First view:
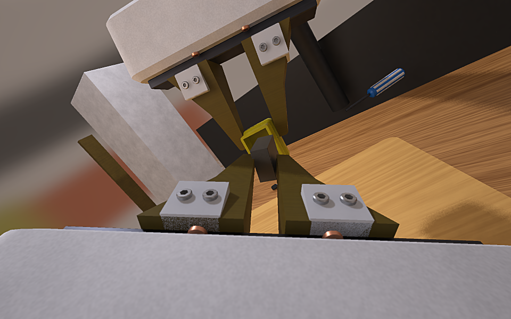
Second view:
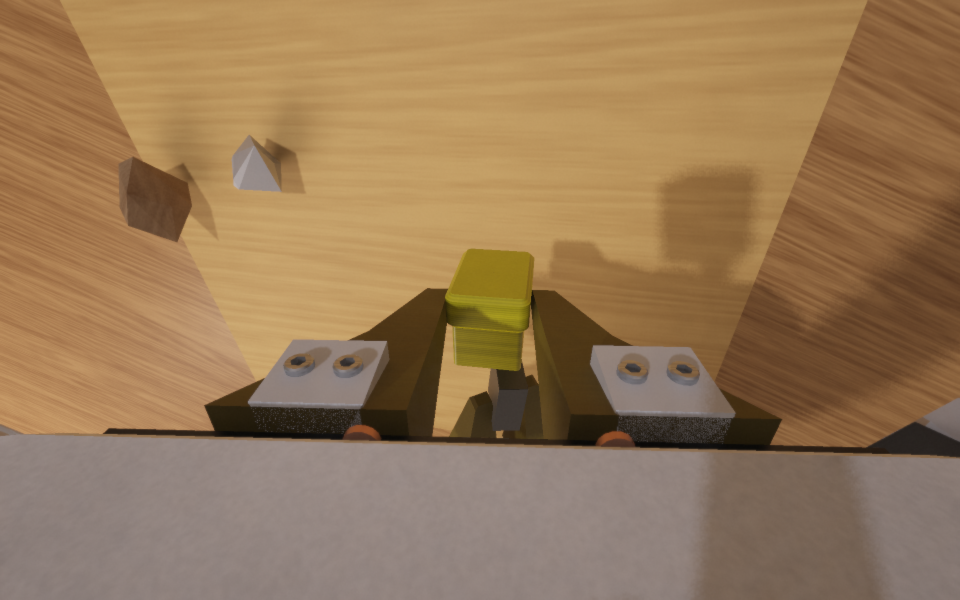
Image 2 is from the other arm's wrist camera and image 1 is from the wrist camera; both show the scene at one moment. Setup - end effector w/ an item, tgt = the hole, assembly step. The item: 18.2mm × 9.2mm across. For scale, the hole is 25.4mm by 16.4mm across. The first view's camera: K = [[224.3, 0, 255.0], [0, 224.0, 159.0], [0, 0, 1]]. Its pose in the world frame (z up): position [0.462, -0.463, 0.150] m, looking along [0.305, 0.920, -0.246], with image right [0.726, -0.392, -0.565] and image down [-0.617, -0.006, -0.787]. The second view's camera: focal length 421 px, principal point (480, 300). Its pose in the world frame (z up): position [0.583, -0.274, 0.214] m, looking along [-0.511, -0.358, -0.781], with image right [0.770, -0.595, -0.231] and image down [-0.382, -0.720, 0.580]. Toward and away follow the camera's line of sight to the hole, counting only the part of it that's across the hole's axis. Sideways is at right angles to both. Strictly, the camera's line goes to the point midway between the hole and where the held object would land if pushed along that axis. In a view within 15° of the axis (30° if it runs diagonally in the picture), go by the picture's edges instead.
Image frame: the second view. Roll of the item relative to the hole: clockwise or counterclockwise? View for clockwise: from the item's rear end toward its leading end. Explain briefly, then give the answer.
Across its leading end, its midline runs from (496, 367) to (523, 367)
Matched to the hole, that would run from (496, 365) to (523, 370)
So it's rolled about 13° clockwise
Answer: clockwise
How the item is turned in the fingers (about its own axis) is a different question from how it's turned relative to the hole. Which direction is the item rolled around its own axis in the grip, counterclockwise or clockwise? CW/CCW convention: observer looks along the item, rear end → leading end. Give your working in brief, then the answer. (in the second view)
Across its leading end, its midline runs from (496, 367) to (523, 367)
Square in the fingers, that would run from (497, 370) to (522, 364)
So it's rolled about 17° counterclockwise
Answer: counterclockwise
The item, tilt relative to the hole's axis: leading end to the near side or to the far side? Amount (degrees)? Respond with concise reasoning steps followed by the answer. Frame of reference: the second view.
Leading end at (509, 367)
20 mm back along its center line: (503, 407)
If it were straight, that would be at (507, 411)
The difference has a component of 3.8 px to the far side
At about 2.1 px/mm, that's 3.8 / 2.1 = 1.8 mm
Its rear end leans asin(1.8 / 20) = 5° that way, so its leading end points to the near side
Answer: near side, 5°
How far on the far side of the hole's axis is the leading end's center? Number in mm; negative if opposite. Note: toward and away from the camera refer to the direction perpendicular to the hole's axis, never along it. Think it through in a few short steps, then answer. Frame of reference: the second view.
The second view: leading end at (509, 367), hole at (492, 338)
The first view: leading end at (269, 150), hole at (263, 151)
Let g be the gap along the axis, d the offset away from the second view's camera, and s the offset to the right in the second view
s ≈ 5.9 mm
In the second view it looks 9.4 mm out along the axis: 0.8 g - 0.6 d + 0.02 s = 9.4
In the first view it looks -1.9 mm out along the axis: 0.3 g + 0.64 d - 0.71 s = -1.9
Solving: g = 10.6 mm, d = -1.4 mm
Answer: -1.4
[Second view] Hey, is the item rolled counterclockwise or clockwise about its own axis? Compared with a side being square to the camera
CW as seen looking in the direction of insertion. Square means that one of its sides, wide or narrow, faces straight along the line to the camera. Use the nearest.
clockwise
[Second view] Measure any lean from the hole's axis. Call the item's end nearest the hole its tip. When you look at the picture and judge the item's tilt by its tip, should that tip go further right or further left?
The tip should go further left.
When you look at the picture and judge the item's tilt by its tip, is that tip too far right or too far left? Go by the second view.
The tip is too far right.
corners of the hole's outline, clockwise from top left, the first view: (243, 139), (265, 127), (284, 162), (261, 172)
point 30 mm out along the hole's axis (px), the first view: (256, 166)
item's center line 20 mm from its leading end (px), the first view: (263, 165)
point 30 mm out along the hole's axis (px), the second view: (491, 406)
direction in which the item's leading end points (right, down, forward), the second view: [0.08, -0.80, -0.60]
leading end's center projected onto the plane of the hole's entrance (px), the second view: (511, 341)
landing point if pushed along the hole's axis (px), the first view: (271, 145)
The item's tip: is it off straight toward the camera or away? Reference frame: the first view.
Toward, by 7°.
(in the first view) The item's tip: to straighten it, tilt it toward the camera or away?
Away, by 7°.
